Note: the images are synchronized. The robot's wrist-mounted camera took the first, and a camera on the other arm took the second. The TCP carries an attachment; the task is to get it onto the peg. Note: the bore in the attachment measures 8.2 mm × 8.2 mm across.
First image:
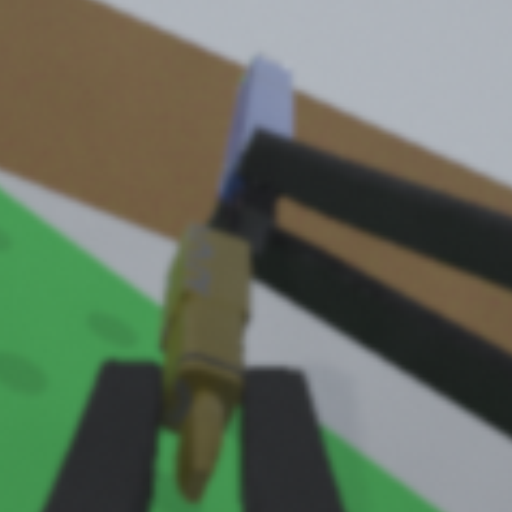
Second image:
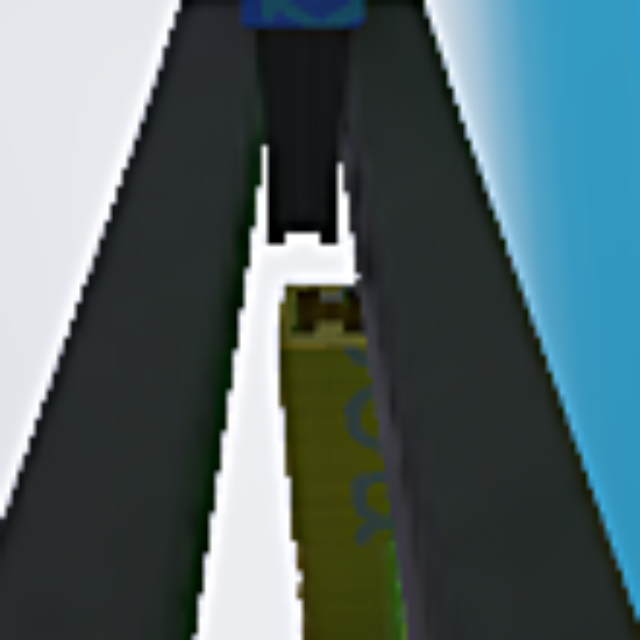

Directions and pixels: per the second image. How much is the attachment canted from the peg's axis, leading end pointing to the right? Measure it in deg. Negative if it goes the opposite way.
-4

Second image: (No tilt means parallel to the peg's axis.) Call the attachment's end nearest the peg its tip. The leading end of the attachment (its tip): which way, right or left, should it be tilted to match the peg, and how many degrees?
Right, 4°

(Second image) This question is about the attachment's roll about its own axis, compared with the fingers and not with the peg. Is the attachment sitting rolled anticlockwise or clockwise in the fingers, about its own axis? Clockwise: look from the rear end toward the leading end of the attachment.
Clockwise

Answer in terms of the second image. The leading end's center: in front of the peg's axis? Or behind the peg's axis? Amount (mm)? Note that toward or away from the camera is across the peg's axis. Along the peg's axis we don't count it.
Behind, 6.0 mm

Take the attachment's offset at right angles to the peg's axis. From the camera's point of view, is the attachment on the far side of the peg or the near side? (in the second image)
The far side

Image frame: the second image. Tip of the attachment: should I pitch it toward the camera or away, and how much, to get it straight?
Toward, 5°

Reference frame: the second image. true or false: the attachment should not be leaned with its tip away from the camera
true

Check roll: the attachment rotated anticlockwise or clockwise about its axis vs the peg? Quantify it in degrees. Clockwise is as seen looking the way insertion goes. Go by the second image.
Anticlockwise, 4°
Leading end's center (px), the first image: [208, 260]
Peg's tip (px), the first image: [250, 229]
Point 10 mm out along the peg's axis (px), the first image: [248, 247]
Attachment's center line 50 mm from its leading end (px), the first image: [200, 425]
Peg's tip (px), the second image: [302, 221]
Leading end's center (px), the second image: [330, 311]
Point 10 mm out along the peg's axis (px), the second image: [302, 301]
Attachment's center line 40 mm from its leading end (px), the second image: [354, 619]
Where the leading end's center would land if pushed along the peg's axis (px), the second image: [331, 185]
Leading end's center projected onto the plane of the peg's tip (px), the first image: [213, 229]

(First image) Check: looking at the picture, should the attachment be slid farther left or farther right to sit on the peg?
Farther right

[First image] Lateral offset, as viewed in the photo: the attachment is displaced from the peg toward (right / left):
Left
